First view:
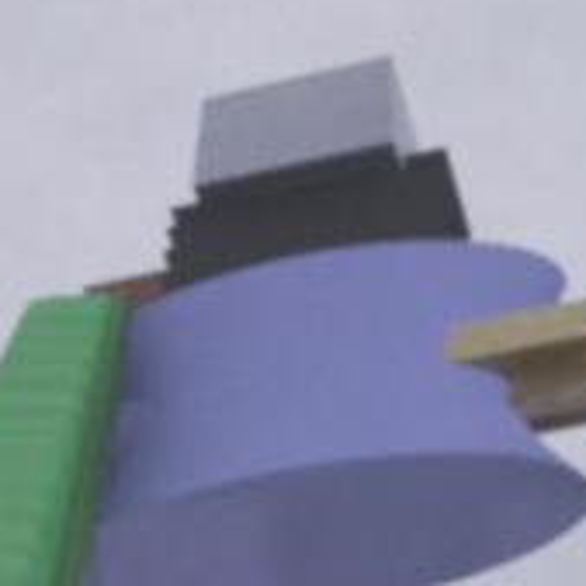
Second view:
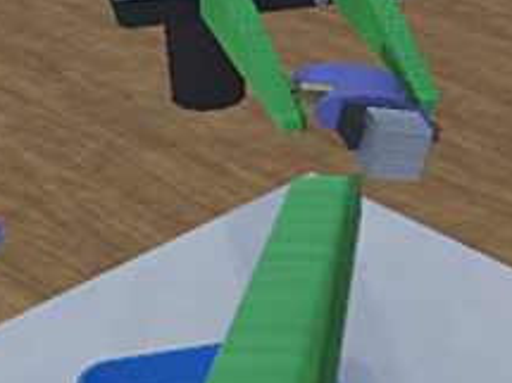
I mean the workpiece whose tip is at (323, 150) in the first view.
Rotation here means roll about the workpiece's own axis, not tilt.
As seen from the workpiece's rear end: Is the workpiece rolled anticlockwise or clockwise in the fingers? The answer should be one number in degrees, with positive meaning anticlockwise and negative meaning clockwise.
15
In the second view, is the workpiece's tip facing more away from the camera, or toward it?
toward
